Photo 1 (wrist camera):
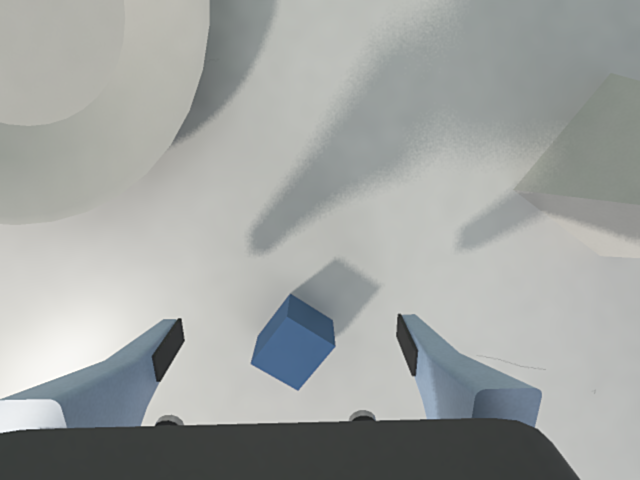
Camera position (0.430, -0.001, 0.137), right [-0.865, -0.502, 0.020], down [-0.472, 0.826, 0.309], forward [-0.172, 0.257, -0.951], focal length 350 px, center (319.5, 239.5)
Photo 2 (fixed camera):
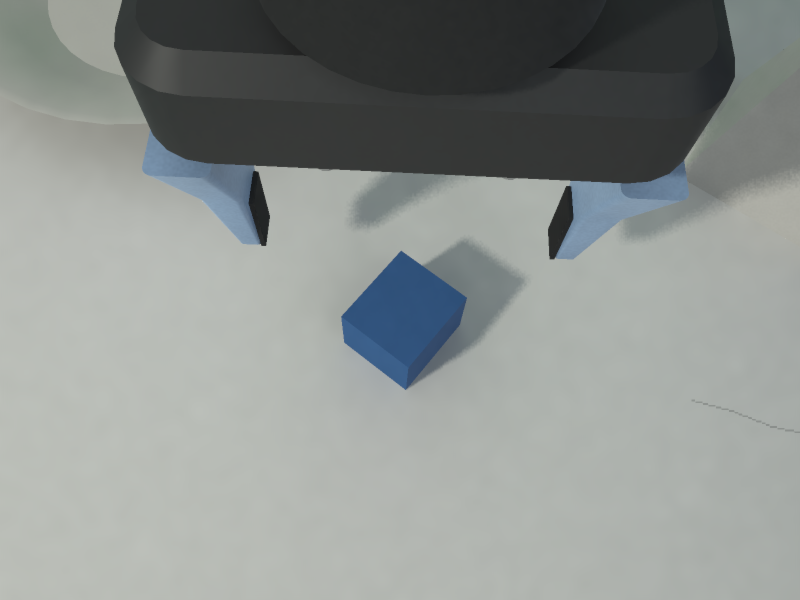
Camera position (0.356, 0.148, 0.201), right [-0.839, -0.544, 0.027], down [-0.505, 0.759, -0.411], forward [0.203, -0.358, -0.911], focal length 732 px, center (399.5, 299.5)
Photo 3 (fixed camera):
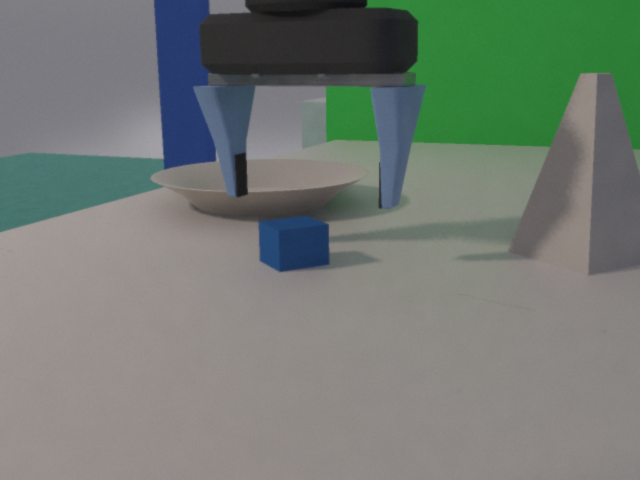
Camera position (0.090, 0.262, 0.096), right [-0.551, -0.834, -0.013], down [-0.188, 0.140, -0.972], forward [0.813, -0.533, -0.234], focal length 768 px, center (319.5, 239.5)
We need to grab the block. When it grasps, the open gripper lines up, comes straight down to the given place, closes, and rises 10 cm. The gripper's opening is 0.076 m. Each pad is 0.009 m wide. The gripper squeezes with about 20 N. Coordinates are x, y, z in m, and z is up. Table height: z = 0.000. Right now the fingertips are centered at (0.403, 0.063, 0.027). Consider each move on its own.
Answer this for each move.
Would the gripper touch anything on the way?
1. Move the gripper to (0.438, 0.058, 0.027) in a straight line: No
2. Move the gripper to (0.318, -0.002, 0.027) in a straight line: No
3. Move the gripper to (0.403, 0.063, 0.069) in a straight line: No
